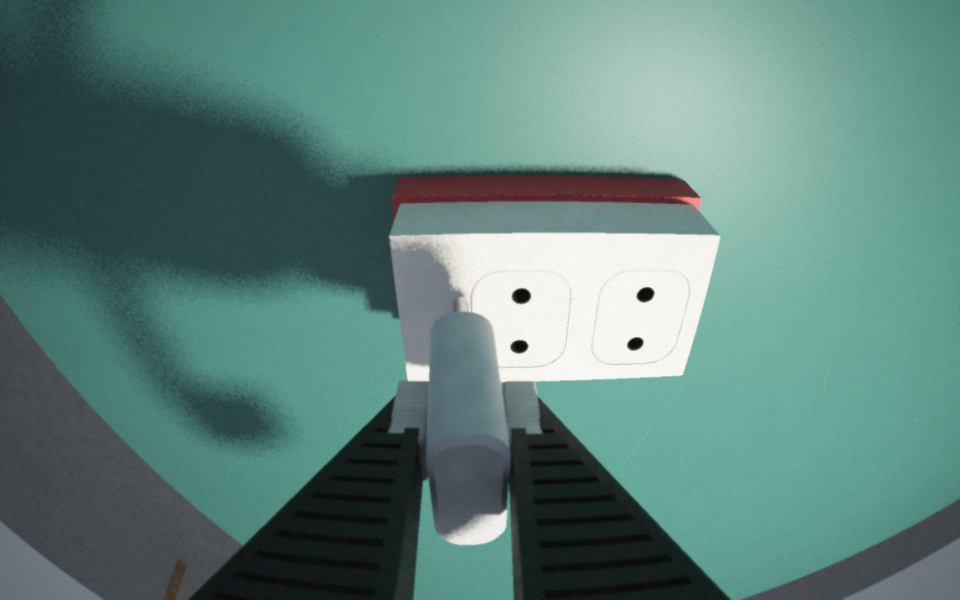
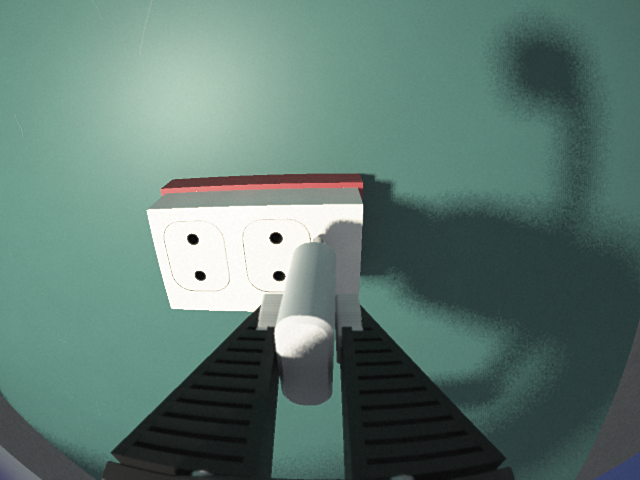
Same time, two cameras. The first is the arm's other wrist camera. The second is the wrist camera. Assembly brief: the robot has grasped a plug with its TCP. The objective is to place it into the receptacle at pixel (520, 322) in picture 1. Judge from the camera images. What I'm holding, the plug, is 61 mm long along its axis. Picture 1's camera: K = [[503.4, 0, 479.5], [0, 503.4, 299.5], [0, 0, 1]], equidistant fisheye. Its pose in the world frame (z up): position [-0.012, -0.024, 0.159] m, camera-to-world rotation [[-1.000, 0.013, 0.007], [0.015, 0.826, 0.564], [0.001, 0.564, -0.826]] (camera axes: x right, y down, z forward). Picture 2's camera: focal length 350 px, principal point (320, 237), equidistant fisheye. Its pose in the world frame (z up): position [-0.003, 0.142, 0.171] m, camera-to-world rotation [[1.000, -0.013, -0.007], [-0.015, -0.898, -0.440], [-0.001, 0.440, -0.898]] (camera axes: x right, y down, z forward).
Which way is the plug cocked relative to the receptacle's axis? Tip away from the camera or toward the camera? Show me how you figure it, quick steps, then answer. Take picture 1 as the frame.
Tip at (461, 329)
50 mm back along its center line: (467, 461)
If it were straight, that would be at (455, 466)
The difference has a component of 3.8 px toward the camera
At about 2.69 px/mm, that's 3.8 / 2.69 = 1.4 mm
Its back end leans asin(1.4 / 50) = 2° that way, so its tip points away from the camera
=> Away
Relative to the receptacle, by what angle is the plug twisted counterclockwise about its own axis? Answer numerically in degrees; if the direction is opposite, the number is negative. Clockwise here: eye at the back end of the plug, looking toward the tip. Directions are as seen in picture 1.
-1
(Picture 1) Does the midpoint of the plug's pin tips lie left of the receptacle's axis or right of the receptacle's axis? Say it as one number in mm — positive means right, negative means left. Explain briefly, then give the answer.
Tip at (461, 329), receptacle at (520, 322)
Gap along the axis ≈ 2.8 mm
Pushed straight in, it lands at (461, 323)
Its miss has a component of 58.7 px left
Scale that way ≈ 3.33 px/mm
Offset = 58.7 / 3.33 = 17.6 mm
=> -17.6
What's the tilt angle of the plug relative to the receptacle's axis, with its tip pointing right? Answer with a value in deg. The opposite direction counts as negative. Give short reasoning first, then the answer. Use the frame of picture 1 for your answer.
Tip at (461, 329)
50 mm back along its center line: (467, 461)
If it were straight, that would be at (455, 466)
The difference has a component of 12.5 px right
At about 4.51 px/mm, that's 12.5 / 4.51 = 2.8 mm
Its back end leans asin(2.8 / 50) = 3° that way, so its tip points left
=> -3
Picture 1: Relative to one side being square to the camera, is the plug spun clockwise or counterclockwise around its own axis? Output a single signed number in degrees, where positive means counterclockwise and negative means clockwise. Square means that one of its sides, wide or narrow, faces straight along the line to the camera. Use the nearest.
-1
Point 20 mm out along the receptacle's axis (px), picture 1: (525, 366)
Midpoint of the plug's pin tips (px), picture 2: (317, 260)
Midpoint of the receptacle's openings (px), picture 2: (277, 257)
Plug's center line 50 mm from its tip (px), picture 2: (308, 344)
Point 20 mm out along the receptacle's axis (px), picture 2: (272, 283)
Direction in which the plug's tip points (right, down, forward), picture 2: [0.06, -0.47, 0.88]
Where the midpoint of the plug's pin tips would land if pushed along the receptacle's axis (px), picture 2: (318, 257)
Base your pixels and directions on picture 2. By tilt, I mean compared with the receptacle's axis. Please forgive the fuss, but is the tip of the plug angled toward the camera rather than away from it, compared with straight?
Yes
